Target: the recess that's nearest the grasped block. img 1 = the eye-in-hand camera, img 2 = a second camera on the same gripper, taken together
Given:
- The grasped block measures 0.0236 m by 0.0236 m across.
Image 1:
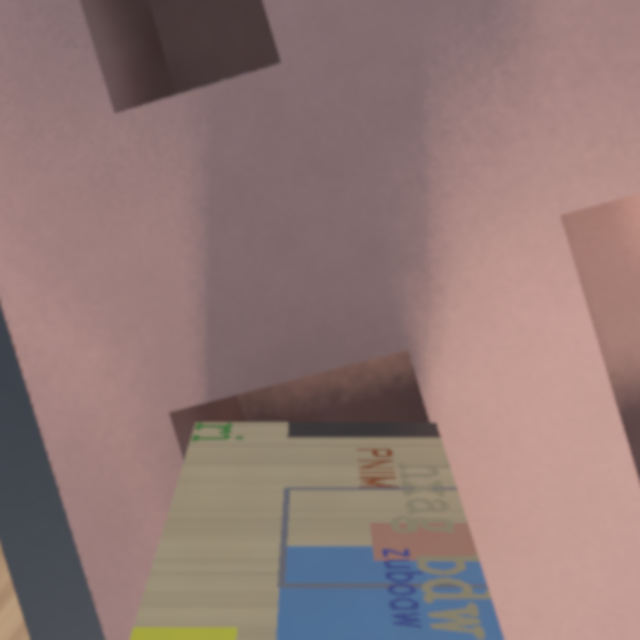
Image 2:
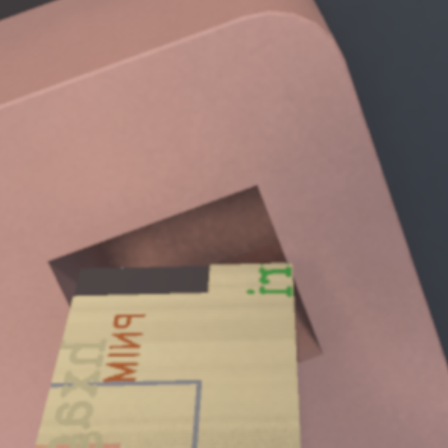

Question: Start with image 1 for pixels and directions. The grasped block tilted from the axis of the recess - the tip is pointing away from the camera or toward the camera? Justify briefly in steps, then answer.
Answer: If it were straight, the grasped block would be seen about 25° from end-on
It's seen about 22° from end-on
Its back end leans 25 - 22 = 3° toward the camera, so its tip points away from the camera
So: Away

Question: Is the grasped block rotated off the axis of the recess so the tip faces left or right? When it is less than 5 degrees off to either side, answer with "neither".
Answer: Left

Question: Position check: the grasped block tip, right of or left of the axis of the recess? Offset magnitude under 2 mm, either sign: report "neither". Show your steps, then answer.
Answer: Tip at x=316, y=538, recess at x=323, y=502
Gap along the axis ≈ 8.0 mm
Pushed straight in, it lands at x=326, y=506
Its miss has a component of 4.3 px right
Scale that way ≈ 9.59 px/mm
Offset = 4.3 / 9.59 = 0.4 mm
So: neither

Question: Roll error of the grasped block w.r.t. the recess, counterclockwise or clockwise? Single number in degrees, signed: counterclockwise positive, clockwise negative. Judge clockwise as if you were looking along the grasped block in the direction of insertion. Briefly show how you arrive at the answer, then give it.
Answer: Across its tip, its midline runs from x=202, y=538 to x=430, y=539
Matched to the recess, that would run from x=207, y=571 to x=426, y=506
So it's rolled about 17° clockwise
So: -17
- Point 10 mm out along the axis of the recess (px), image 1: x=310, y=542
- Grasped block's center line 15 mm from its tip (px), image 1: x=316, y=606
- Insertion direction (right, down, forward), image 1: [0.15, -0.08, 0.99]
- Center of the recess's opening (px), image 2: x=190, y=309
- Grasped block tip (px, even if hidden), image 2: x=192, y=348
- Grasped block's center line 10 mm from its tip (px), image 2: x=186, y=411
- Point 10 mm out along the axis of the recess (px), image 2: x=196, y=362
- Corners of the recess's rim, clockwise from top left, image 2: x=47, y=261, x=257, y=184, x=323, y=354, x=127, y=425
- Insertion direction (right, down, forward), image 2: [-0.13, -0.33, 0.94]
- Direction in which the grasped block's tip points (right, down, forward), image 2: [0.01, -0.37, 0.93]
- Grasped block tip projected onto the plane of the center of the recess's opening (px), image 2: x=187, y=306

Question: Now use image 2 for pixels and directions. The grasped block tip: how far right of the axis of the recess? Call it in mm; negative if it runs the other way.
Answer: -0.3

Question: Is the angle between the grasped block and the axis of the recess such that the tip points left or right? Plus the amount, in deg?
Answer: 8 degrees right

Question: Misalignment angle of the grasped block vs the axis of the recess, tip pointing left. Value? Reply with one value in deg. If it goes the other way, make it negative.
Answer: -8
